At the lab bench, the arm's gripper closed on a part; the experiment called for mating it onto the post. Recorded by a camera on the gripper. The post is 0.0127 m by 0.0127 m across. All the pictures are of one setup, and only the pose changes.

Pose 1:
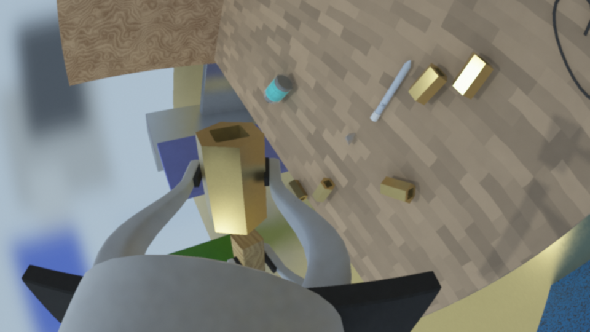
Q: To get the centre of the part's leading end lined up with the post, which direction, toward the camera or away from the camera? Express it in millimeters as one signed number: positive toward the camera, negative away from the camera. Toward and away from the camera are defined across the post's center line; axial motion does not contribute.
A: -1.4

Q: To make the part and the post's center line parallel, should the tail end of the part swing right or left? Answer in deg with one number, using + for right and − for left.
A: 0.2

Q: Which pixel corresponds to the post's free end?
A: (246, 237)

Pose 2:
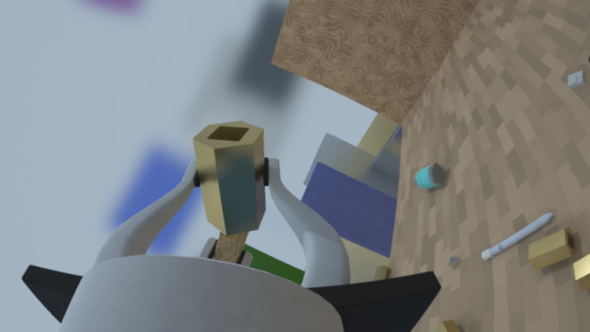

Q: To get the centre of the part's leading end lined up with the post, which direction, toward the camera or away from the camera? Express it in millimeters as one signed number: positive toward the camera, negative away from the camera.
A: -5.6

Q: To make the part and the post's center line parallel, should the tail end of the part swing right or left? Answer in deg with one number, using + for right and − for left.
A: 18.1

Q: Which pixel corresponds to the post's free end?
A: (235, 231)

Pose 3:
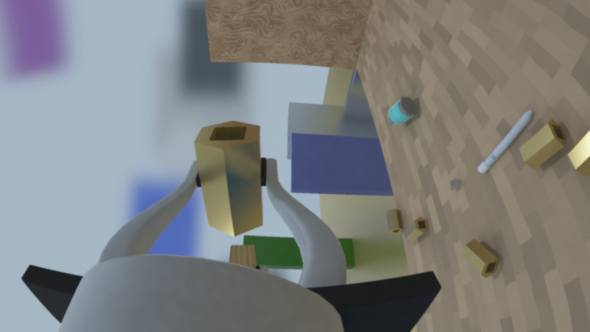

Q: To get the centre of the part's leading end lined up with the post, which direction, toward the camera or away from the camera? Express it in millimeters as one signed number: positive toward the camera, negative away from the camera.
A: 0.0

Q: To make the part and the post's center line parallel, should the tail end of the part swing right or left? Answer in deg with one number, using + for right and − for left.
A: 0.0

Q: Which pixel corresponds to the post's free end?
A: (241, 253)

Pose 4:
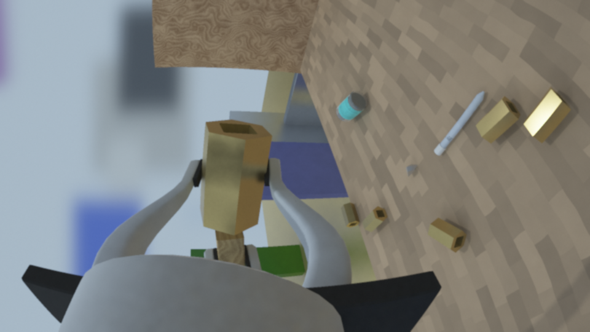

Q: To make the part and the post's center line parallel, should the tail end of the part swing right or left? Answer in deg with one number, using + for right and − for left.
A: -6.9

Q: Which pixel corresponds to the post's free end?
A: (228, 230)

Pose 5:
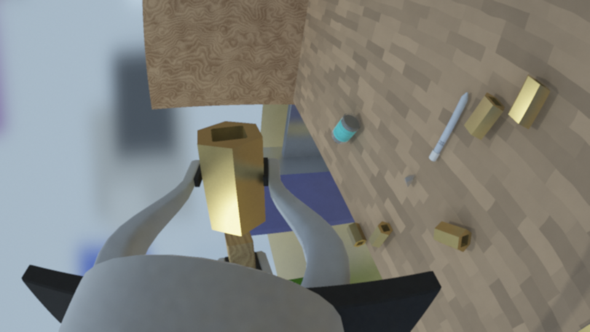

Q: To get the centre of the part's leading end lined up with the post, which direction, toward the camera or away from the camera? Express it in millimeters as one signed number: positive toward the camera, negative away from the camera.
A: -3.2

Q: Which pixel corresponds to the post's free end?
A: (238, 237)

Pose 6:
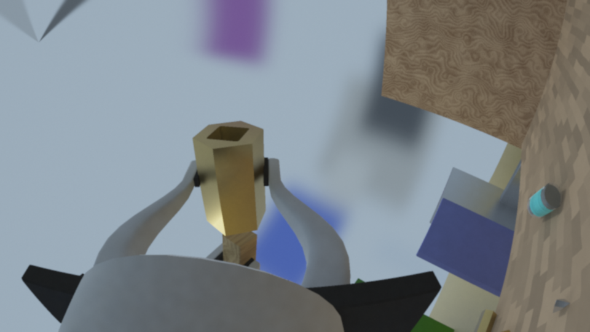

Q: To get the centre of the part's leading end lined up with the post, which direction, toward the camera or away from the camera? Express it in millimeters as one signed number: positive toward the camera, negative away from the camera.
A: -1.8

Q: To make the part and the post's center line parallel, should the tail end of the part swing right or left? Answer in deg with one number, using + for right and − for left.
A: 5.9

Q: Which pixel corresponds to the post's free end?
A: (239, 235)

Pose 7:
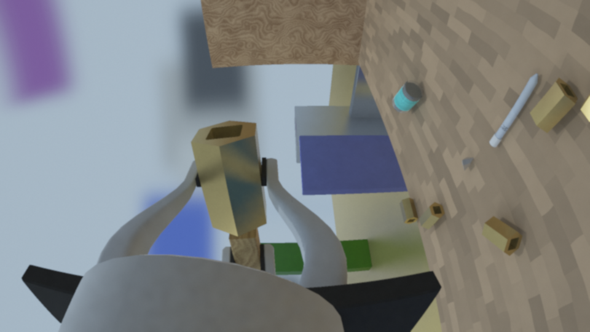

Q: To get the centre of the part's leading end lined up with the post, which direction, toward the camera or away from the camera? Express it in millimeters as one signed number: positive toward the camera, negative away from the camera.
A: 0.1

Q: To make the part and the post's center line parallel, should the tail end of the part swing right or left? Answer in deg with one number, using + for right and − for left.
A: 0.1

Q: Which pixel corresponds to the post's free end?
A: (242, 229)

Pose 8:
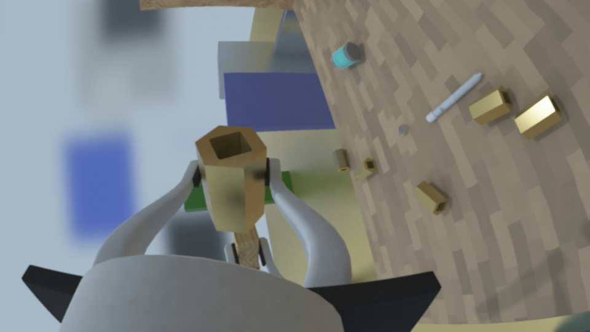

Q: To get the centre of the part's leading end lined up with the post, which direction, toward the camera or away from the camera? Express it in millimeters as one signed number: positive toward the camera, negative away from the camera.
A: -3.0

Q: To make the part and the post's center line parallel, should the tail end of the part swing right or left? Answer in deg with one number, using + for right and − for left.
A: 0.5

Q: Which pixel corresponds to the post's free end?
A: (245, 232)
